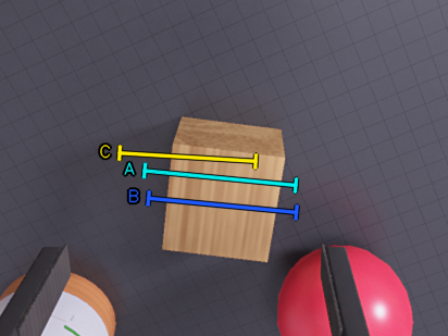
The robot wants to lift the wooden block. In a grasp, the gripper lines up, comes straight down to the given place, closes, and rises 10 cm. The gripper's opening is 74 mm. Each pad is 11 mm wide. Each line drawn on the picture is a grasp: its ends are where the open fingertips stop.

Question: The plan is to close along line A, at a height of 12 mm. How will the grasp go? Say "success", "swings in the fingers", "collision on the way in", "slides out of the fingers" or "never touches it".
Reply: success
